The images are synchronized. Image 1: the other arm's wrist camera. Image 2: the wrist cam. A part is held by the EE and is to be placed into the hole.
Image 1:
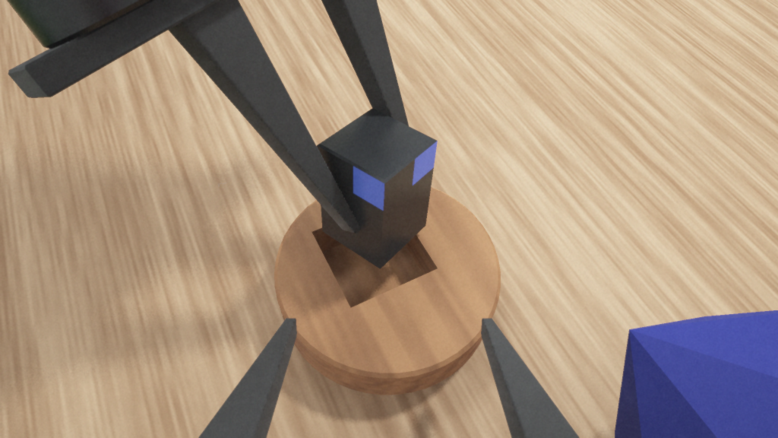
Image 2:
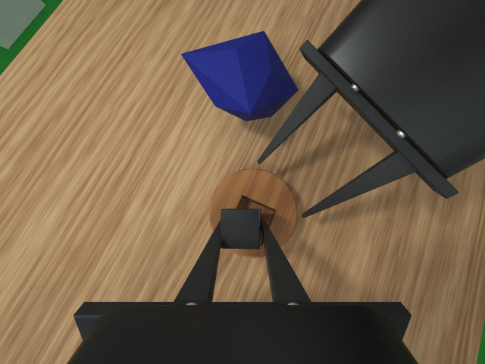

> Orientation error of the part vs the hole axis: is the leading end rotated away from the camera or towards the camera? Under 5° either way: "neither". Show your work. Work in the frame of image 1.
If it were straight, the part would be seen about 33° from end-on
It's seen about 43° from end-on
Its rear end leans 43 - 33 = 10° away from the camera, so its leading end points towards the camera
Final answer: towards

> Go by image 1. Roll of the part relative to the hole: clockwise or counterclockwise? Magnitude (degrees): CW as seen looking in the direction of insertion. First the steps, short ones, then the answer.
Across its leading end, its midline runs from (348, 213) to (402, 246)
Matched to the hole, that would run from (359, 207) to (390, 253)
So it's rolled about 24° counterclockwise
Final answer: counterclockwise, 24°

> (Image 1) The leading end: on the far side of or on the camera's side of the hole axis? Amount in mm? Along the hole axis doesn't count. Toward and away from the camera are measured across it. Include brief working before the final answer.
Leading end at (374, 229), hole at (373, 249)
Gap along the axis ≈ 3.7 mm
Pushed straight in, it lands at (374, 235)
Its miss has a component of 13.9 px away from the camera
Scale that way ≈ 2.63 px/mm
Offset = 13.9 / 2.63 = 5.3 mm
Final answer: far side, 5.3 mm
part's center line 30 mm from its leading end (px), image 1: (377, 156)
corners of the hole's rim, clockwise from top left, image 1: (311, 231), (393, 199), (437, 268), (350, 307)
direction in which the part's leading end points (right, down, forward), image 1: [-0.04, 0.69, 0.72]
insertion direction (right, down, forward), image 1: [-0.03, 0.57, 0.82]
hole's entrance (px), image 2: (251, 219)
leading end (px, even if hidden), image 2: (246, 223)
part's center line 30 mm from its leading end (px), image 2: (240, 227)
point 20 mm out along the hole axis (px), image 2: (253, 219)
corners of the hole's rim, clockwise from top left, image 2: (242, 194), (276, 210), (261, 246), (226, 229)
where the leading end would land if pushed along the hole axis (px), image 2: (246, 223)

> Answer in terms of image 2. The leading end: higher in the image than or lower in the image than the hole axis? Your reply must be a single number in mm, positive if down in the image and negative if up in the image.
3.1
